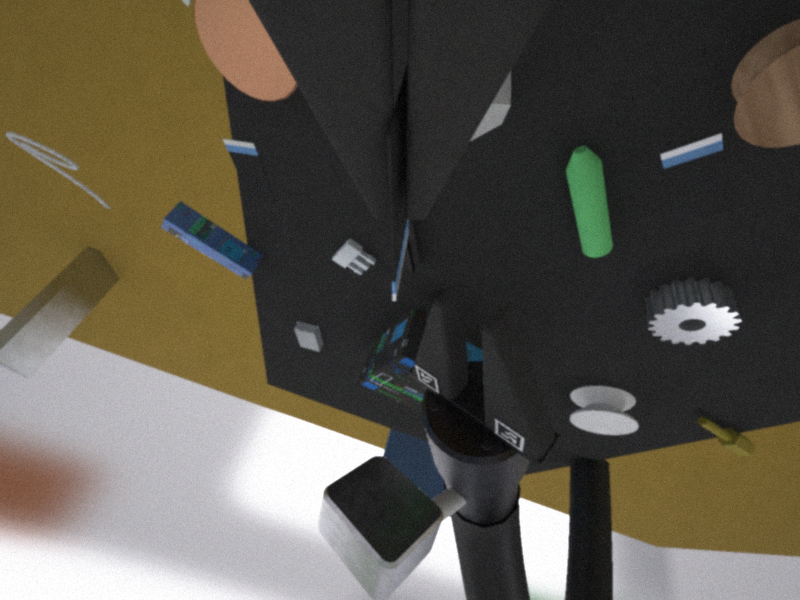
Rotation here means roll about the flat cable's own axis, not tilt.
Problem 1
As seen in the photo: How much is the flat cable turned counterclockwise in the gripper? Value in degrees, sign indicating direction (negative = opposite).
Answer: -9
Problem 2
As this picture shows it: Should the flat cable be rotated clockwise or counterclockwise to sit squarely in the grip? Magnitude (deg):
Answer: counterclockwise, 9°
